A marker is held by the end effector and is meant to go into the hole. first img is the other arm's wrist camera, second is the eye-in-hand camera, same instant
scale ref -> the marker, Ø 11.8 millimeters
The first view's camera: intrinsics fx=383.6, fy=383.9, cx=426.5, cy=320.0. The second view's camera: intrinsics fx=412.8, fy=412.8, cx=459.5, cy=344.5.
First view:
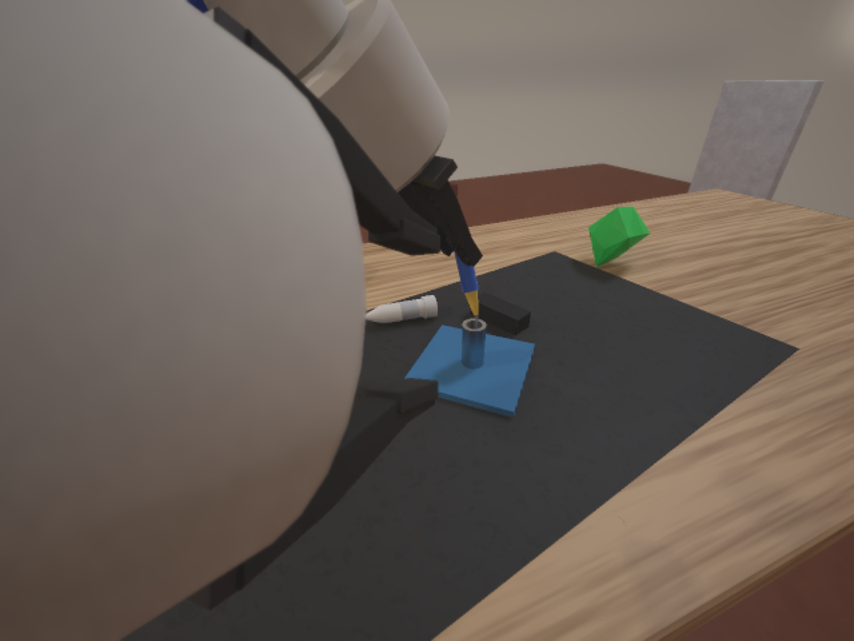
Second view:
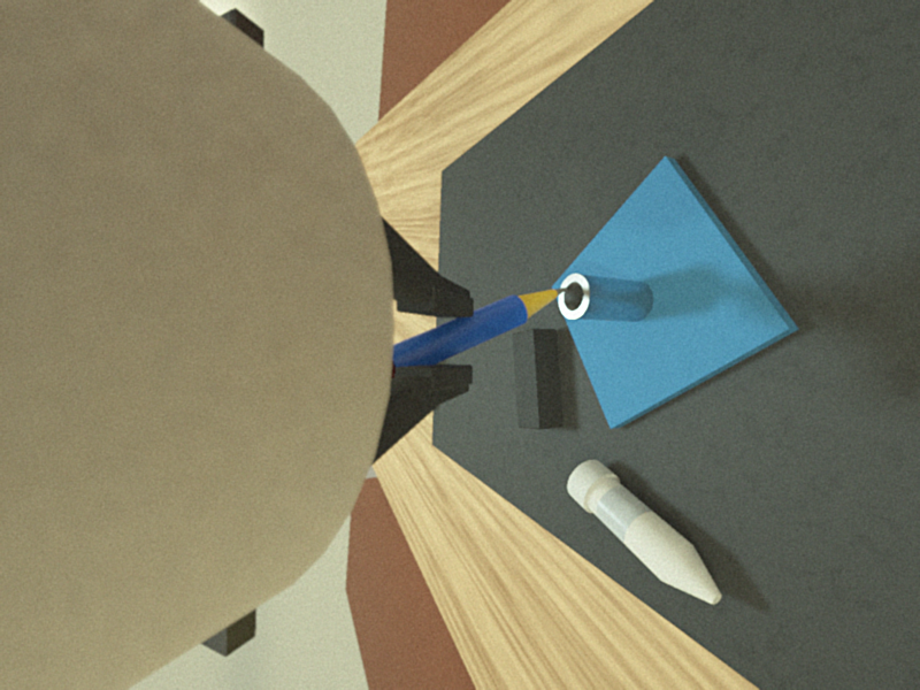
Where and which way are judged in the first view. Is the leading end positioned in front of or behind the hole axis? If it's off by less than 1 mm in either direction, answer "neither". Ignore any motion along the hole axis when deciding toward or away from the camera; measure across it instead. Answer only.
In front

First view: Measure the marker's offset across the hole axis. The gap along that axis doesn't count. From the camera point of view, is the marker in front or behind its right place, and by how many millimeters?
In front, 1.8 mm

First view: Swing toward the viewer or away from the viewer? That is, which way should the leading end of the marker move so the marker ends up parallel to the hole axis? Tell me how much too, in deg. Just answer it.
18 deg away

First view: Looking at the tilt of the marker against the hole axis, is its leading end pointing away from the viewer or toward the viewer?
Toward

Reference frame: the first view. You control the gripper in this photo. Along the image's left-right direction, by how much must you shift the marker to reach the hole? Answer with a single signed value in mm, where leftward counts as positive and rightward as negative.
+2.5 mm
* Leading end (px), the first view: x=477, y=322
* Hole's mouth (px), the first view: x=474, y=324
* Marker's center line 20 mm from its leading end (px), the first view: x=472, y=296
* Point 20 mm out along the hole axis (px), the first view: x=475, y=301
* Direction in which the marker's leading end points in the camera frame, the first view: [0.23, 0.95, 0.21]
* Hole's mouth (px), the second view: x=573, y=296
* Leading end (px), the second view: x=566, y=288
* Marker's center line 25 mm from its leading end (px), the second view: x=516, y=309
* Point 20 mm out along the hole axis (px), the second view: x=532, y=293
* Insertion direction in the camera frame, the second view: [0.90, 0.01, 0.44]
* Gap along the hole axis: 0.33 cm
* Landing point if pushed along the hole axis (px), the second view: x=572, y=289
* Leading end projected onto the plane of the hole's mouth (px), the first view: x=477, y=326
